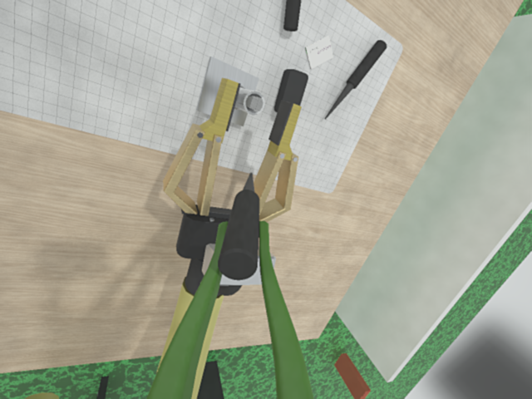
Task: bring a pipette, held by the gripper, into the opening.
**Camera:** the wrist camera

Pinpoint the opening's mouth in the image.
x=254, y=103
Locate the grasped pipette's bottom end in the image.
x=251, y=173
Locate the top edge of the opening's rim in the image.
x=254, y=93
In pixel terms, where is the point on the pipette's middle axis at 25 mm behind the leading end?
x=249, y=184
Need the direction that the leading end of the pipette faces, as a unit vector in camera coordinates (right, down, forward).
[0.00, -0.42, 0.91]
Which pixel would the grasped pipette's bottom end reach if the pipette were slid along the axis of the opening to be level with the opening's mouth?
x=242, y=164
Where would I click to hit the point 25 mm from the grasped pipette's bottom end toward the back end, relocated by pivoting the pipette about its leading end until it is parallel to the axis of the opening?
x=262, y=185
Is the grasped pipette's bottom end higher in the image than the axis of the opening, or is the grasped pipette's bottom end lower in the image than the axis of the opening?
lower
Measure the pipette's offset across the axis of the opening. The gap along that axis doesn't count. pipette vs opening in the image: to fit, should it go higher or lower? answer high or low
high
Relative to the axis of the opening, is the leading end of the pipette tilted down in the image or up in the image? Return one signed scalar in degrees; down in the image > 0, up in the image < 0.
3
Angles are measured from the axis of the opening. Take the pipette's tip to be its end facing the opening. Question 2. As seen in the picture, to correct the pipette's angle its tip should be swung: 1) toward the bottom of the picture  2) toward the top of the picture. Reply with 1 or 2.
2
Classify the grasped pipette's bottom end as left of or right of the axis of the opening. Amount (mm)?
left, 11.6 mm
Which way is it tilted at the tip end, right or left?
right
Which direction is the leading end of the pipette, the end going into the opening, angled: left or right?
right
